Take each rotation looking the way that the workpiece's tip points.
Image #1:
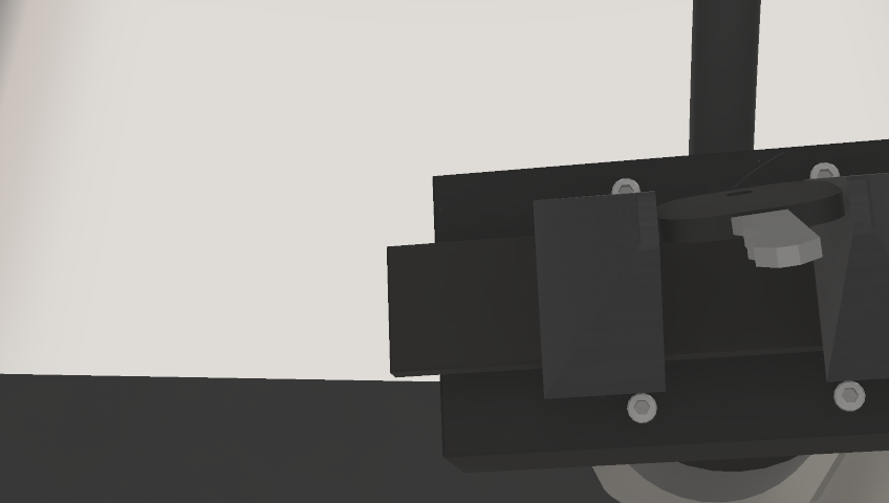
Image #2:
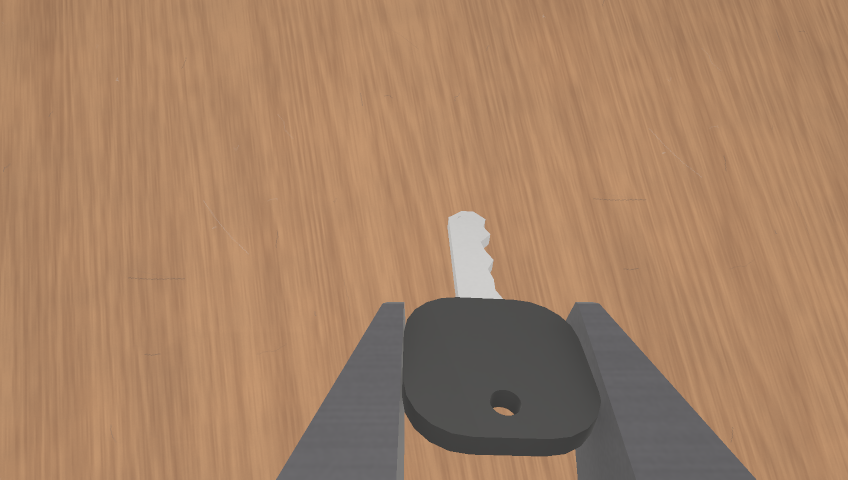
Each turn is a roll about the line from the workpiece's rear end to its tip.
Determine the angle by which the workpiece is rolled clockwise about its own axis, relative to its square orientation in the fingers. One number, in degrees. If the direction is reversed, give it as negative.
4.2
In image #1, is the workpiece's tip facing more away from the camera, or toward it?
Toward
